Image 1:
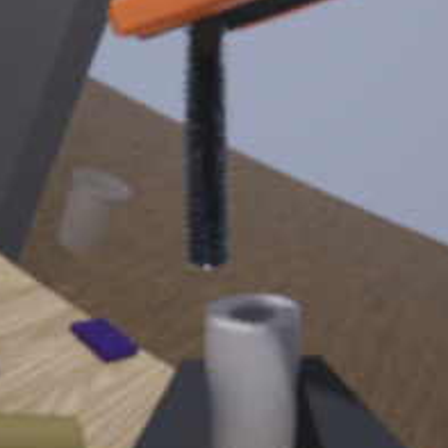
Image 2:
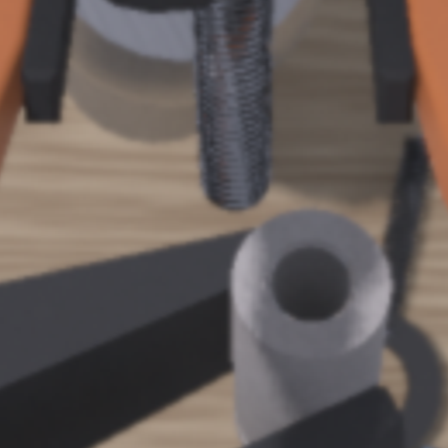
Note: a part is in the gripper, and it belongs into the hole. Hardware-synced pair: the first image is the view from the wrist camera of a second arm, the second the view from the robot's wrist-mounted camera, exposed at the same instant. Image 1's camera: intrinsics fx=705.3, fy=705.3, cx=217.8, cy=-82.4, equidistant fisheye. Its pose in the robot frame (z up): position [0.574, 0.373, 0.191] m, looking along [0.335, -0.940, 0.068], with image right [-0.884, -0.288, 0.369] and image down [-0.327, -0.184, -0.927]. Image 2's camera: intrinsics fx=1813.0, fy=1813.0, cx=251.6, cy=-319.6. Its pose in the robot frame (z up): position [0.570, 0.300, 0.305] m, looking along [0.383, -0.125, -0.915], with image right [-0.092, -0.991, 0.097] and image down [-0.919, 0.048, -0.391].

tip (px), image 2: [235, 180]
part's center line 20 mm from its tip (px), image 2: [232, 42]
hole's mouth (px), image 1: [252, 311]
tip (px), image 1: [206, 263]
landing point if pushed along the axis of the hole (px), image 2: [236, 235]
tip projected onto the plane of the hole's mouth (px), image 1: [207, 323]
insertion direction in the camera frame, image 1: [0.01, 0.99, -0.14]
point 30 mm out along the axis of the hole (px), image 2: [321, 85]
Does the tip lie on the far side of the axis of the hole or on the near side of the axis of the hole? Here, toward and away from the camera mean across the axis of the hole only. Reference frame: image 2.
far side
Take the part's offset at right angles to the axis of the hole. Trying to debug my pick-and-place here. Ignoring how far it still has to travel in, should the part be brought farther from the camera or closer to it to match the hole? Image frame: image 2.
Closer
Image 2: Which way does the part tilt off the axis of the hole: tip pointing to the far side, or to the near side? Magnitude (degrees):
0 degrees
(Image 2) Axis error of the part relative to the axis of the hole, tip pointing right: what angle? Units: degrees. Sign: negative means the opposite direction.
0
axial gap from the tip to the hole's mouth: 9.2 mm
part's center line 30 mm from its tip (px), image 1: [205, 40]
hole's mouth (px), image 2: [311, 281]
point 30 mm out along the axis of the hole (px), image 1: [253, 107]
